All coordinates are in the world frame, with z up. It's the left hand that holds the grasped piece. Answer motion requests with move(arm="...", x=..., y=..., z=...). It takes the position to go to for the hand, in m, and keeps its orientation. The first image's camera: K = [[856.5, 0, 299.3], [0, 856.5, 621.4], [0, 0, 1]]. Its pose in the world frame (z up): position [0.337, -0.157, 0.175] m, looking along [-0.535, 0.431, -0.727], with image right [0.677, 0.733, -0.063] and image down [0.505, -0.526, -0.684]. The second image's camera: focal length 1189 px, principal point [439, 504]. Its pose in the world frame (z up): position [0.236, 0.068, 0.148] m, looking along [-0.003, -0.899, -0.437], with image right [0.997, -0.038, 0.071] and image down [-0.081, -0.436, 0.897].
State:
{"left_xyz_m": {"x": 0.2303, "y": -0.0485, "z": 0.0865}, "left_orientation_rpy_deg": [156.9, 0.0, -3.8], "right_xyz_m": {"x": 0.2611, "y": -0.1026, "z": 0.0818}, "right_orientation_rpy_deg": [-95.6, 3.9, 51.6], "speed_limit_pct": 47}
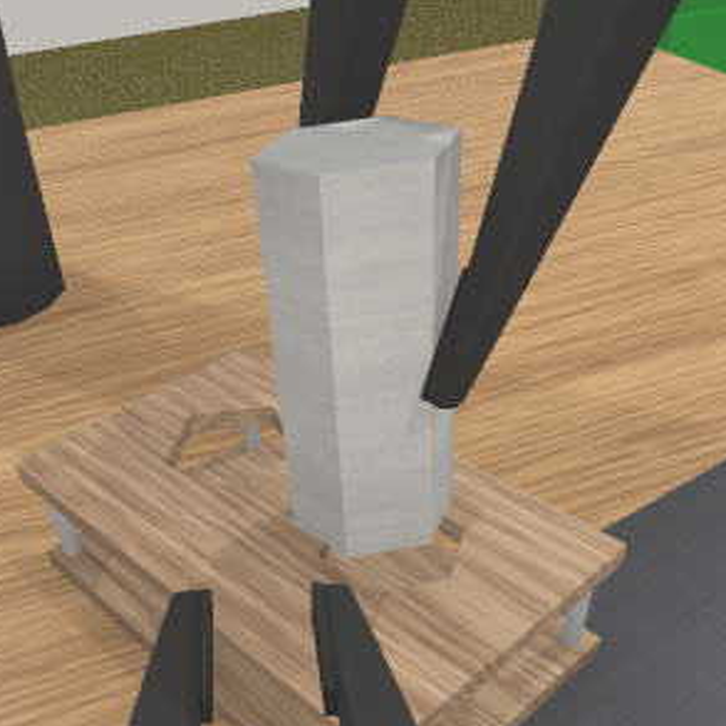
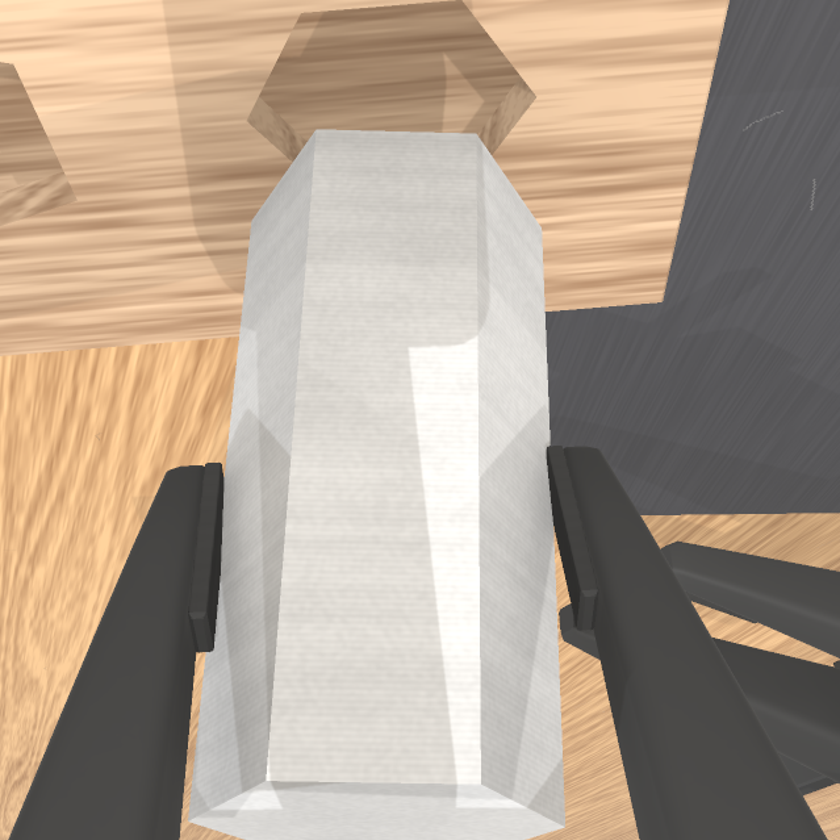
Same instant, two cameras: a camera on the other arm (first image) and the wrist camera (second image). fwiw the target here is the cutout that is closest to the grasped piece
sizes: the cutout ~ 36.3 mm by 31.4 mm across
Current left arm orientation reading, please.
[156.9, 0.0, -3.8]
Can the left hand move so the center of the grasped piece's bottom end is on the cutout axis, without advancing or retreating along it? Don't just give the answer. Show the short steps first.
Now at {"x": 0.2303, "y": -0.0485, "z": 0.0865}
Move by {"x": 0.0005, "y": 0.0059, "z": 0.0000}
x: 0.2303 + 0.0005 = 0.2308
y: -0.0485 + 0.0059 = -0.0426
z: 0.0865 + 0.0000 = 0.0865
=> move(arm="left", x=0.2308, y=-0.0426, z=0.0865)
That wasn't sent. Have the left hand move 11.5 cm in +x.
move(arm="left", x=0.3453, y=-0.0485, z=0.0865)
